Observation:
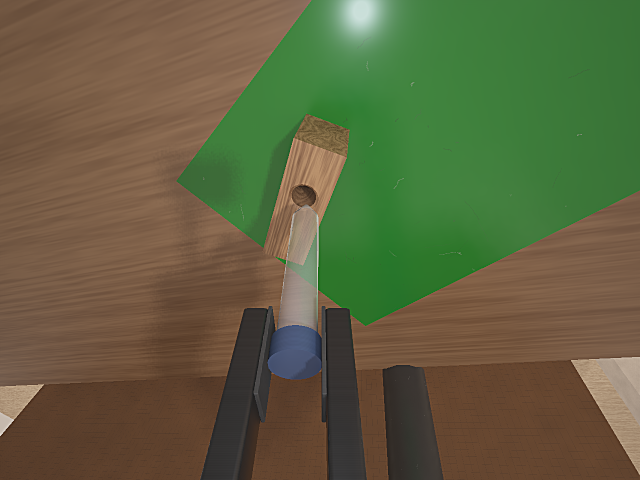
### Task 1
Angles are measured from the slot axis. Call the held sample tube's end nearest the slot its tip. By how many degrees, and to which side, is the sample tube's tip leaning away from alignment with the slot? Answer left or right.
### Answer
6 degrees, left
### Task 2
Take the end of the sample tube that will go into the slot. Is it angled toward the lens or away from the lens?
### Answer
Away from the lens
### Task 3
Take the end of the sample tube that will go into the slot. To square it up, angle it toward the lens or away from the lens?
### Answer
Toward the lens
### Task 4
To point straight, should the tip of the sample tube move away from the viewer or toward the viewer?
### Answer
toward
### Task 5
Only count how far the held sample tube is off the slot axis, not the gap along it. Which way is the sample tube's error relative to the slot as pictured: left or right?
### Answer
Right
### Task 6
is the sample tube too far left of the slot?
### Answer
no
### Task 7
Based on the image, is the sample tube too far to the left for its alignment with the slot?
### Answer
No
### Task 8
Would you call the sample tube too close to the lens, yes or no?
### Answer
Yes
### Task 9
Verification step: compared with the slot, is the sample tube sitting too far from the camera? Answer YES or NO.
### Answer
NO
